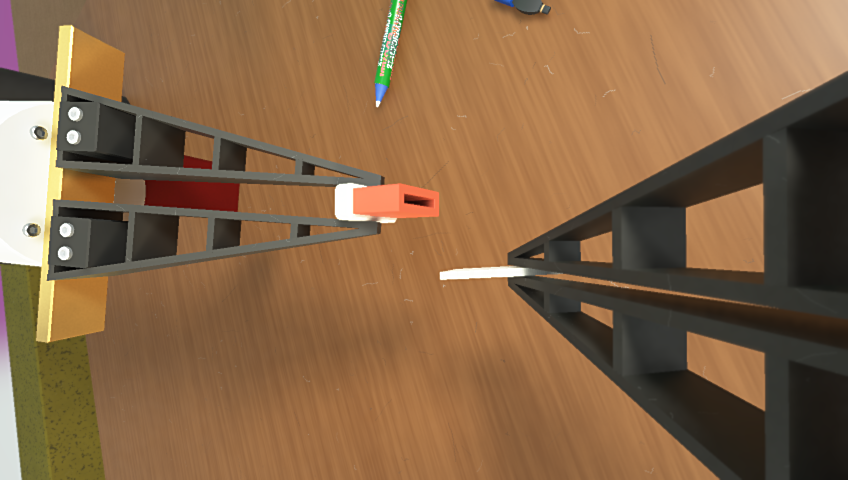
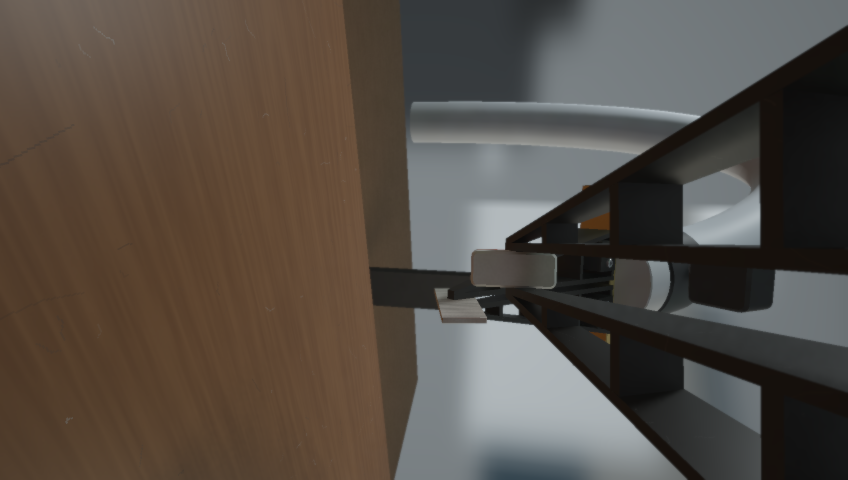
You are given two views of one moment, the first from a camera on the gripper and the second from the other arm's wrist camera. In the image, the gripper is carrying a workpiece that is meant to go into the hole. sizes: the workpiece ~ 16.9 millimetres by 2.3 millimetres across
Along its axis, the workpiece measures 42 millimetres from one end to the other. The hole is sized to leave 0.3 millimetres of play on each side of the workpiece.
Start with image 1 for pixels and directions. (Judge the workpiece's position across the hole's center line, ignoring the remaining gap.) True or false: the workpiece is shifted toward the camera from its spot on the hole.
False
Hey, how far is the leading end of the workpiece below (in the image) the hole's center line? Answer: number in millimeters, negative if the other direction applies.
23.5
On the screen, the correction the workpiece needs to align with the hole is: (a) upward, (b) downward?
(a) upward
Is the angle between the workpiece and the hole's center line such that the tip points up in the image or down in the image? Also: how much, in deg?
4° down
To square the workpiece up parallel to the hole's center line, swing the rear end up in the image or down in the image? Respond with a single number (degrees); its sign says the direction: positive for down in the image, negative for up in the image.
4
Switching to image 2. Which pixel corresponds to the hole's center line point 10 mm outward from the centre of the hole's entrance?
(505, 257)
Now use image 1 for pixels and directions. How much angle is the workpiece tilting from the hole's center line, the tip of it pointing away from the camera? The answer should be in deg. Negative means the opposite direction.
-10
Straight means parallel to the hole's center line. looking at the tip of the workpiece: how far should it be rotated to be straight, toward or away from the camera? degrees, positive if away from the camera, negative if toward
+10°
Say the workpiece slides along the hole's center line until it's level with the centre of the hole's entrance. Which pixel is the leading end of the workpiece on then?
(444, 273)
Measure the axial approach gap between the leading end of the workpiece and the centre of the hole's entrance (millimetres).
1.6
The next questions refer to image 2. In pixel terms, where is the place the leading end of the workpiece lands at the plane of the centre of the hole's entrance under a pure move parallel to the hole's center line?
(464, 321)
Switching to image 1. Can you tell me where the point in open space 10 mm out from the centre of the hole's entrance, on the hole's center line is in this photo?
(448, 199)
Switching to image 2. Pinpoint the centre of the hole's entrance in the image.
(507, 260)
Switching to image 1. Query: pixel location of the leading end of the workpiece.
(448, 274)
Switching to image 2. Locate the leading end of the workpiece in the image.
(464, 320)
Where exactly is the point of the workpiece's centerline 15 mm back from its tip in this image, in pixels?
(459, 308)
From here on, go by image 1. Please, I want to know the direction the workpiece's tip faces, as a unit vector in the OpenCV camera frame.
[-0.92, 0.08, 0.38]
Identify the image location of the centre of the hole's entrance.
(420, 201)
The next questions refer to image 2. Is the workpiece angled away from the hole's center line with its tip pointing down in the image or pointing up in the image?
Down
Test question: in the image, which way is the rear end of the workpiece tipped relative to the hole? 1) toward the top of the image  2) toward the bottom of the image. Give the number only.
1
